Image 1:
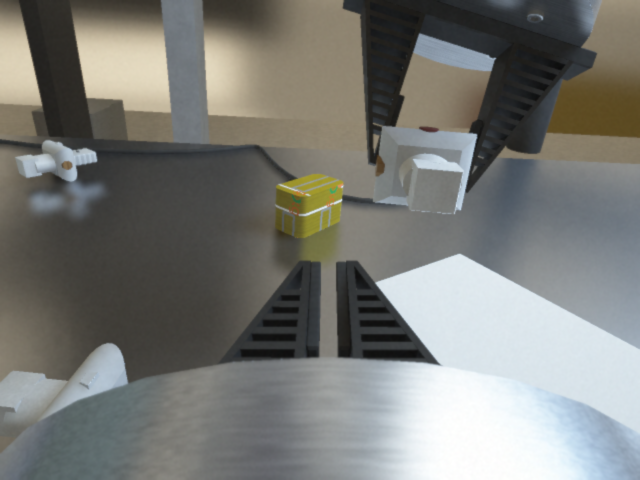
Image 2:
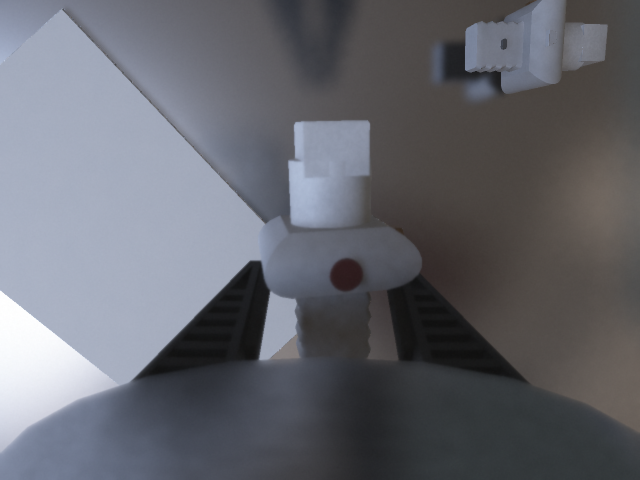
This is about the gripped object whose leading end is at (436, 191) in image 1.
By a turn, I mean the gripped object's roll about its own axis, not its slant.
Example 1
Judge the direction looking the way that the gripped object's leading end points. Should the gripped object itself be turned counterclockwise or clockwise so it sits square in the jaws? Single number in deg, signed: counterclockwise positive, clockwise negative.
12
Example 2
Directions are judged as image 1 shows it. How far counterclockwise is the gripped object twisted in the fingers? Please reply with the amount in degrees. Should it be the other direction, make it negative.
12
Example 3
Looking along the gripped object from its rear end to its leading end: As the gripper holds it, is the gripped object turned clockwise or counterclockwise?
Clockwise
